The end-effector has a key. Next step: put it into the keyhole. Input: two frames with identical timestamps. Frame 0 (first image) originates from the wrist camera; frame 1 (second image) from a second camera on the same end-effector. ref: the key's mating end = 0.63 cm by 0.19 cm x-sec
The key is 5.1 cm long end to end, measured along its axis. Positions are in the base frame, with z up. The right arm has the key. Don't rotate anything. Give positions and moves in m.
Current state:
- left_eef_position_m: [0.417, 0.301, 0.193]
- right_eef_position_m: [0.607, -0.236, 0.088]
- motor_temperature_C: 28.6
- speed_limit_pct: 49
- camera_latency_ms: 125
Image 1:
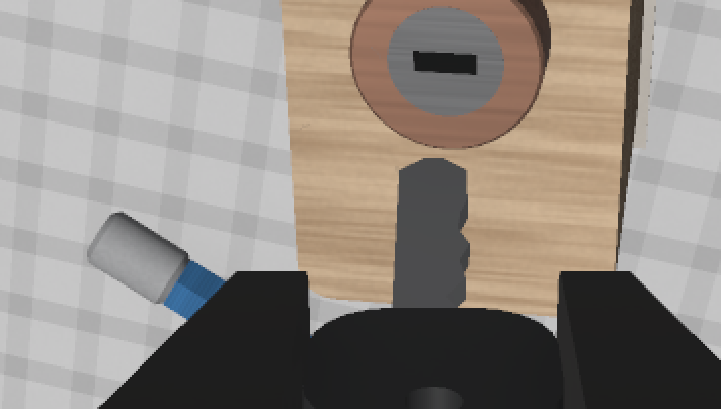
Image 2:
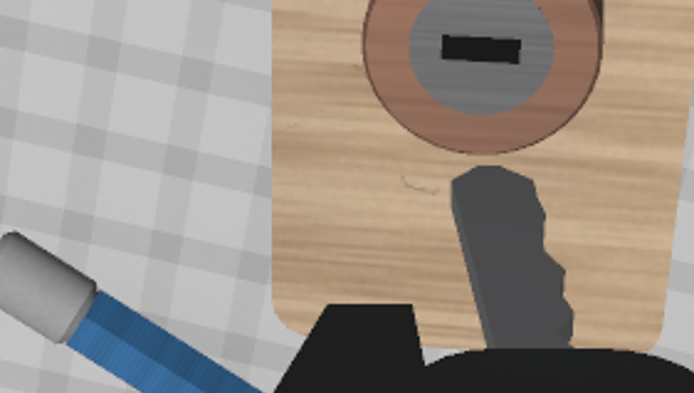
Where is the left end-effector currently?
[0.417, 0.301, 0.193]
